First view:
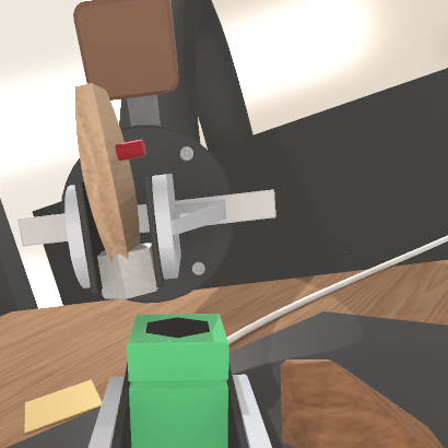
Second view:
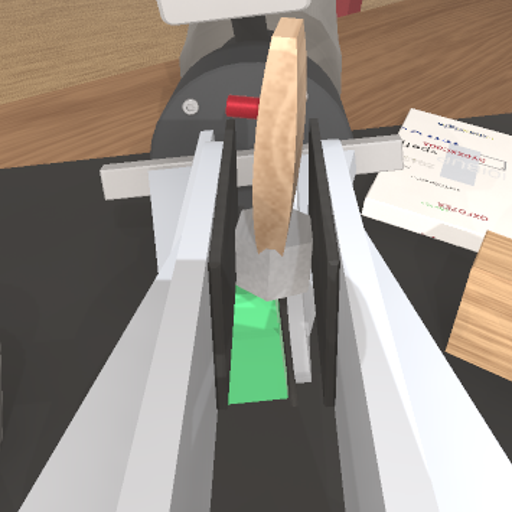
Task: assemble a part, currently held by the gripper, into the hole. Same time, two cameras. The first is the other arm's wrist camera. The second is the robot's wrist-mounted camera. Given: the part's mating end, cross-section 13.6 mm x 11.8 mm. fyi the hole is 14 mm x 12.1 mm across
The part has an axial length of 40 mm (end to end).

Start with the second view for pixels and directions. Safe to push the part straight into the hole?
Not yet. Tilt the part's rear end 9 degrees to the left, pivoting on its tip. Roll it 8 degrees anticlockwise, as seen from its rear end. Move the part 7.9 mm to the left and 12.8 mm away from the viewer. Then push it straight in.
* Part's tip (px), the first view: [133, 291]
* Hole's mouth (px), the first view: [177, 326]
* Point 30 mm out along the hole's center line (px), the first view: [174, 165]
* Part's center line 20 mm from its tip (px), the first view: [113, 196]
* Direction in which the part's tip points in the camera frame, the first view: [0.18, 0.94, 0.28]
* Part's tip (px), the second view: [272, 275]
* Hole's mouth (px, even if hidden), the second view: [222, 262]
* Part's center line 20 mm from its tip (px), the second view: [279, 161]
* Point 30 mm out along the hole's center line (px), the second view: [197, 104]
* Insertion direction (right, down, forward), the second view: [0.10, 0.93, 0.35]
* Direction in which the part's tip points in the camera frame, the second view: [-0.06, 0.93, 0.36]
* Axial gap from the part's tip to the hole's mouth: 4.6 mm
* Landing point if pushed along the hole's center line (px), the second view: [275, 299]
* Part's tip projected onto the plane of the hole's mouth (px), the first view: [134, 312]
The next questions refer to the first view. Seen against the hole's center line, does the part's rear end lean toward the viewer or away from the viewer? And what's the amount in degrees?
1 degree away
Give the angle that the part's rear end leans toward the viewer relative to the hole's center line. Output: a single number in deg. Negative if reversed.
-1
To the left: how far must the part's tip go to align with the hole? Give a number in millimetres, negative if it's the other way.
-8.8
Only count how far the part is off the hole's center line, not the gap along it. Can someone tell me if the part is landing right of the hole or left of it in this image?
It's landing left of it.
